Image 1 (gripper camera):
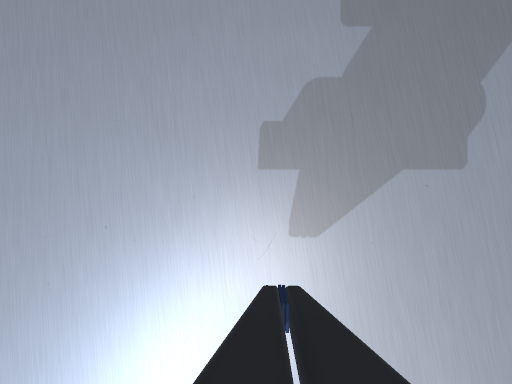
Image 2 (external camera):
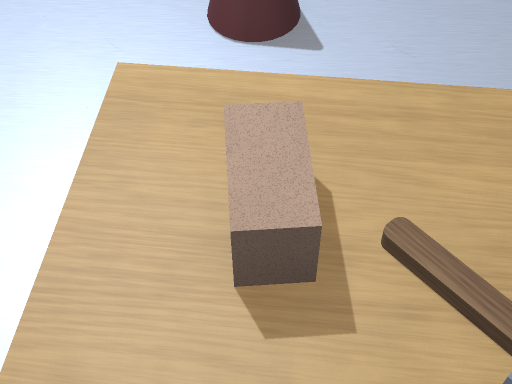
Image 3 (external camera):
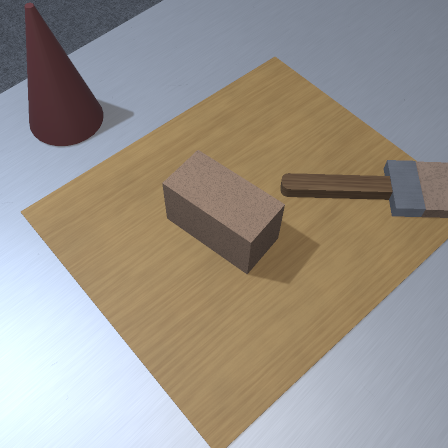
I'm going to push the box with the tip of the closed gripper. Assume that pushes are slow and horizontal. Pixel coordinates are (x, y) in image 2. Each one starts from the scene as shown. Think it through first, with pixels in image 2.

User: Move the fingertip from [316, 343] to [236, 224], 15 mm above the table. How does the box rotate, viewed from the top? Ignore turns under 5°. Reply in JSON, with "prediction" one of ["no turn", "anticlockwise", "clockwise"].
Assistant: Center of mass: [268, 191]
Looking along the push, its line passes 23 mm left of the center of mass.
Pushing on the left turns it clockwise.
Answer: {"prediction": "clockwise"}

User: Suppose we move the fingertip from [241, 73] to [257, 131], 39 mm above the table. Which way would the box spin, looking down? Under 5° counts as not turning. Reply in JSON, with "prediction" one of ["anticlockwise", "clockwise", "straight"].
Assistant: Center of mass: [268, 191]
The line of the push goes through the center of mass.
That leaves almost no lever to turn it.
Answer: {"prediction": "straight"}
